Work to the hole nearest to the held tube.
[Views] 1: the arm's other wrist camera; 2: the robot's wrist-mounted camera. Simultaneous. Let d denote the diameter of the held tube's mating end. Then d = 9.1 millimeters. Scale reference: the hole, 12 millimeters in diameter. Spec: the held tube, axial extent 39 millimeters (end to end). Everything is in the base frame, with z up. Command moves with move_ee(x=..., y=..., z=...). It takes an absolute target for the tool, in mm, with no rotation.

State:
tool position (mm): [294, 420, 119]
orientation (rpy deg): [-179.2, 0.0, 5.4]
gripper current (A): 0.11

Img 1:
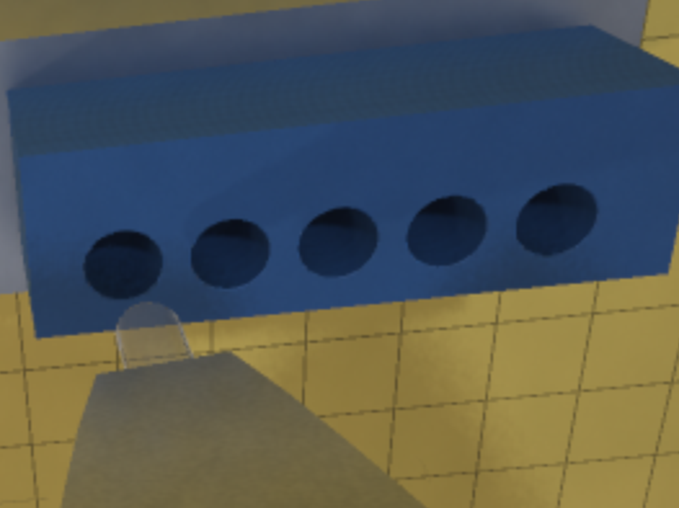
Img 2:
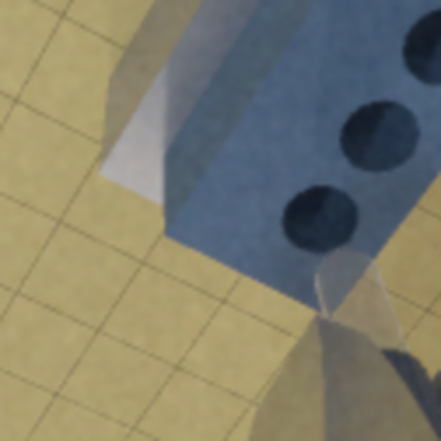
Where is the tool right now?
[294, 420, 119]

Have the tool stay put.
move_ee(x=294, y=420, z=119)

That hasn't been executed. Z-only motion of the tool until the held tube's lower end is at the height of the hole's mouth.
move_ee(x=294, y=420, z=103)
